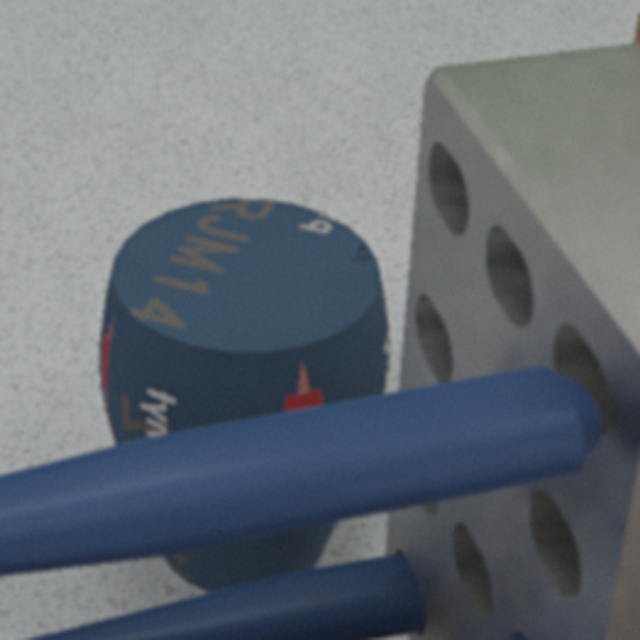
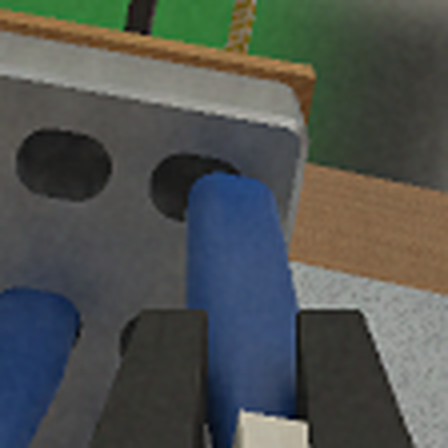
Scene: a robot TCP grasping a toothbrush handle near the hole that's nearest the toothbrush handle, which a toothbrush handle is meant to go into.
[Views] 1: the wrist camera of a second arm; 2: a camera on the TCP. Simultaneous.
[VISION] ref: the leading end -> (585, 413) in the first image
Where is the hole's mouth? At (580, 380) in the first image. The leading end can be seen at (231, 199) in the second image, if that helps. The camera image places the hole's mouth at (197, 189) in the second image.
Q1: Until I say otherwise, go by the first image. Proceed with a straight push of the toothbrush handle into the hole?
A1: Not yet. Move the toothbrush handle 4 mm up in the image and 5 mm farther from the camera. Then guide it straight in.
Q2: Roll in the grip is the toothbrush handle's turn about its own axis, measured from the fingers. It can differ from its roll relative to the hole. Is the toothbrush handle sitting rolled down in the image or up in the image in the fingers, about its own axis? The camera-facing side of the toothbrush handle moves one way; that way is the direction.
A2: down
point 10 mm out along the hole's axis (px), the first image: (509, 392)
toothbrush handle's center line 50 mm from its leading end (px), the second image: (240, 294)
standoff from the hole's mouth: 2 mm
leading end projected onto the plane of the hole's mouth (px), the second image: (231, 196)
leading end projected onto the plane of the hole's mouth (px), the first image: (601, 411)
